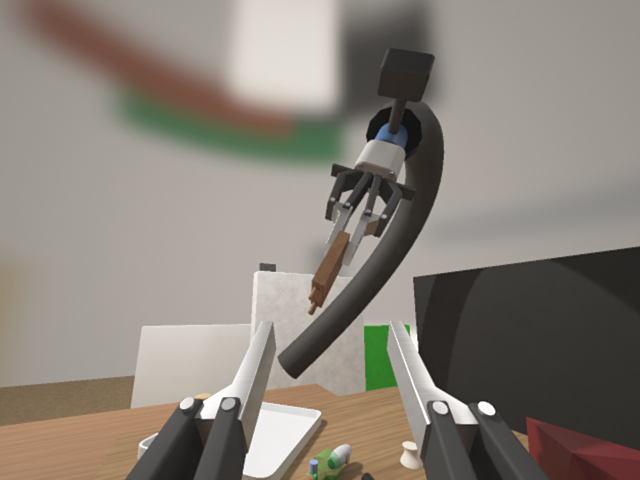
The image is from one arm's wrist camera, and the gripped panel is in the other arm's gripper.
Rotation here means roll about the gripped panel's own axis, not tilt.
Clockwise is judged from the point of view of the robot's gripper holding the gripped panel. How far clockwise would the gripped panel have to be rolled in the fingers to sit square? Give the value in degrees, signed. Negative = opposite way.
-2
